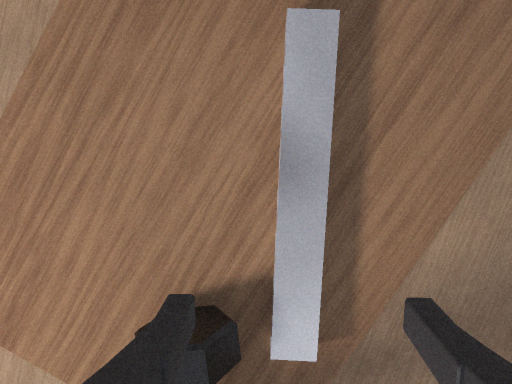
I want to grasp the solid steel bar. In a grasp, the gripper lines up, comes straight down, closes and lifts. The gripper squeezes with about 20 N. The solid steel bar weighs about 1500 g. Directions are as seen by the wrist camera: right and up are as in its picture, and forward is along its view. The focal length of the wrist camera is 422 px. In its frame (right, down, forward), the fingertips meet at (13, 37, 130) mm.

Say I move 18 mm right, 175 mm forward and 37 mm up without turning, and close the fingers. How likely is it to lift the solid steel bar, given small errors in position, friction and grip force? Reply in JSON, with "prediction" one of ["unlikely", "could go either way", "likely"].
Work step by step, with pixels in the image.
Open fingertips: (255, 192) and (344, 193)
Their height above the table: 7 mm
Way in: clear.
The fingers overlap it by 17 mm from their tips.
Width at the pads: 33 mm
Once gripped, the pads press on it head-on.
Weight: about 1500 g
Center of mass: (301, 193), 1 mm horizontally from the middle of where it's gripped
The pads can hold that.
Answer: {"prediction": "likely"}

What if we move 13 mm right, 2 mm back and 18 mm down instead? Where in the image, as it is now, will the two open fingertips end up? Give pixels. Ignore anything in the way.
(236, 371) and (448, 375)

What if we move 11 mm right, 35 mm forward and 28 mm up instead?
(236, 213) and (400, 215)
